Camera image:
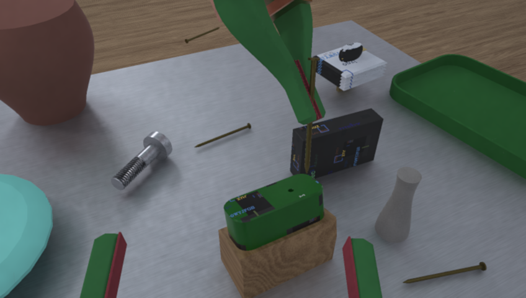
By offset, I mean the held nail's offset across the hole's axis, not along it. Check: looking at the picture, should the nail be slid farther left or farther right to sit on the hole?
Farther left
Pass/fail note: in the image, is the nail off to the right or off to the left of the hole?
Off to the right
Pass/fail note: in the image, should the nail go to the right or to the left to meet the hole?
To the left
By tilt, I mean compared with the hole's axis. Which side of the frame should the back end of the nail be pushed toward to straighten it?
Left
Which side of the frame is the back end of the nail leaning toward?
Right
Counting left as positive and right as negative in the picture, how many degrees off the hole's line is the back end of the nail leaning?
-7.5°
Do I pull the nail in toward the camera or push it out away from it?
Push it out away from the camera, 28 mm.
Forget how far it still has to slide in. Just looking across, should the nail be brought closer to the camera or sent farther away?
farther away
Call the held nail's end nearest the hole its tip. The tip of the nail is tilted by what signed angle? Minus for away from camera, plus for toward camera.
+11.9°
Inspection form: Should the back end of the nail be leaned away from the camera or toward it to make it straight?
The back end should be leaned 11.9° toward the camera.
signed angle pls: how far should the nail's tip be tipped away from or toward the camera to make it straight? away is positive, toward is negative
+11.9°
